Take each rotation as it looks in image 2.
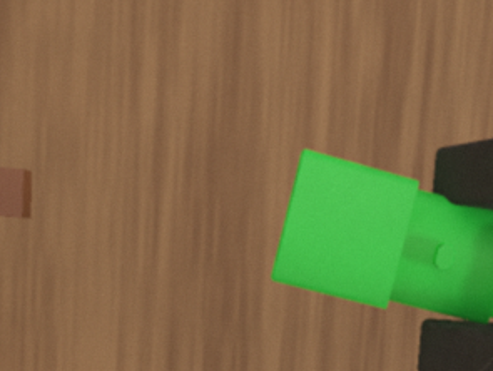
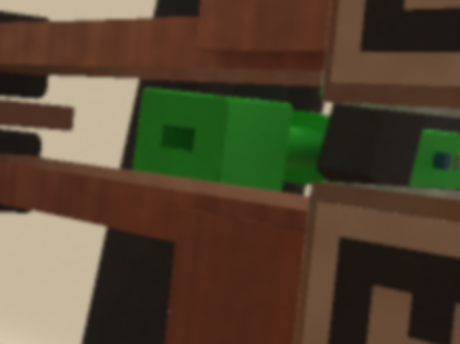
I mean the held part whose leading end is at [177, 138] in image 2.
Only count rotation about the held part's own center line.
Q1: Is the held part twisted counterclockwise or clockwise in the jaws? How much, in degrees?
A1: 2° clockwise
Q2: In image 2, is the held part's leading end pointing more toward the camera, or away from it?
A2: Toward
